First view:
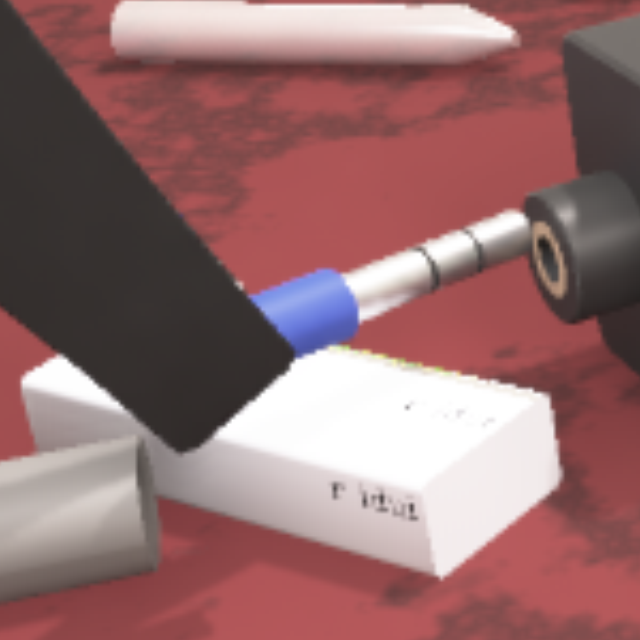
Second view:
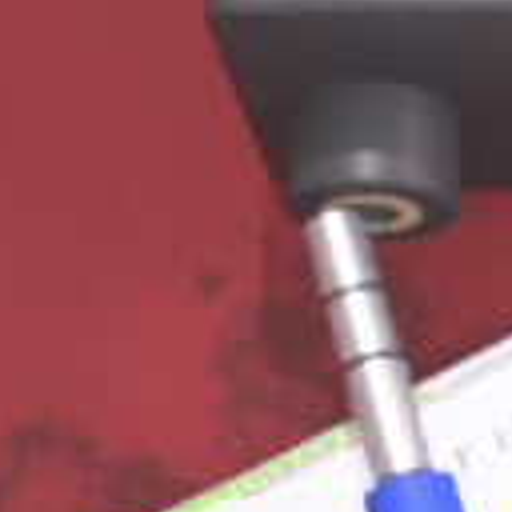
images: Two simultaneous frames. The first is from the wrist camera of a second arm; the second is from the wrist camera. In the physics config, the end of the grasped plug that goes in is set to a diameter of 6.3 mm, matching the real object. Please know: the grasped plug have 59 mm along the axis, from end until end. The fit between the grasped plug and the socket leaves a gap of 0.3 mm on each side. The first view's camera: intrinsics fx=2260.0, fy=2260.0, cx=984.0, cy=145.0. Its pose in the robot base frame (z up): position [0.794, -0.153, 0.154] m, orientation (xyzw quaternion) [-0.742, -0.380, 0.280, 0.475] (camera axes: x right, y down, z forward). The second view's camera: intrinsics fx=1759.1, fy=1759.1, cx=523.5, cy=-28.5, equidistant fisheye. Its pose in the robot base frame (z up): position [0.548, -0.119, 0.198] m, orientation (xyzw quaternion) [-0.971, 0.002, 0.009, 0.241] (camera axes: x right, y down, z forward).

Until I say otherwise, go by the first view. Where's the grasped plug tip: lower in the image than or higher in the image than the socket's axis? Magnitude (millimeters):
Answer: 5 mm higher
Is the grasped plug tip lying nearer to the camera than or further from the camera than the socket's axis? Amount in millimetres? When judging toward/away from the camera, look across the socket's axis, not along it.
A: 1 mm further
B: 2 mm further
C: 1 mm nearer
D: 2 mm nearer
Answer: B
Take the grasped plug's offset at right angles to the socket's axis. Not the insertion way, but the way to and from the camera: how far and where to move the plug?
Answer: 2 mm closer to the camera
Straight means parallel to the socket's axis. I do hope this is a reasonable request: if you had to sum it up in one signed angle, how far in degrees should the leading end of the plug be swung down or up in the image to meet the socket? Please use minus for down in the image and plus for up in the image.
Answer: -4°
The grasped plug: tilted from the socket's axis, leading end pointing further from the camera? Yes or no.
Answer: Yes
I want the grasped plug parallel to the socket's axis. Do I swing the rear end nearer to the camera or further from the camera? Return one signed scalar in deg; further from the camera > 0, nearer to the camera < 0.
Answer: 17
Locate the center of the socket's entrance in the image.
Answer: (549, 259)
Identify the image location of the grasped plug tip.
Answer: (522, 230)
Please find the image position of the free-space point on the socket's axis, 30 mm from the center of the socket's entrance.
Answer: (333, 325)
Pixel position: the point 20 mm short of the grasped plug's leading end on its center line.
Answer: (401, 278)
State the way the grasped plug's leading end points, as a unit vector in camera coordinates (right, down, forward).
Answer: [0.63, -0.28, 0.72]
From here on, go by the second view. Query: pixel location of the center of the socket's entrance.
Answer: (370, 213)
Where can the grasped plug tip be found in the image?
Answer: (330, 218)
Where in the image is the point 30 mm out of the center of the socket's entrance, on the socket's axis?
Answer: (361, 492)
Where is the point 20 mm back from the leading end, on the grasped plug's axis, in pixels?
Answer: (380, 394)
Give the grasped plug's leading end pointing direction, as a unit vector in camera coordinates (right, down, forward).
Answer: [-0.29, -0.81, 0.50]
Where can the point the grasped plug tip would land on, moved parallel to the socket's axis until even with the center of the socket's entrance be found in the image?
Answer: (331, 202)
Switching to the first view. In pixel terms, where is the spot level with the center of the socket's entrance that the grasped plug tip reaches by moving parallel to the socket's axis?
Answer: (534, 227)
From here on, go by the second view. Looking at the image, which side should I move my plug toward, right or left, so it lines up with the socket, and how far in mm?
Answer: Right, 4 mm
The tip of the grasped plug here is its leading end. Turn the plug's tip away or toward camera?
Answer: toward
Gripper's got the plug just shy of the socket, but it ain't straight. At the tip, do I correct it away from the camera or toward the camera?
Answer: Toward
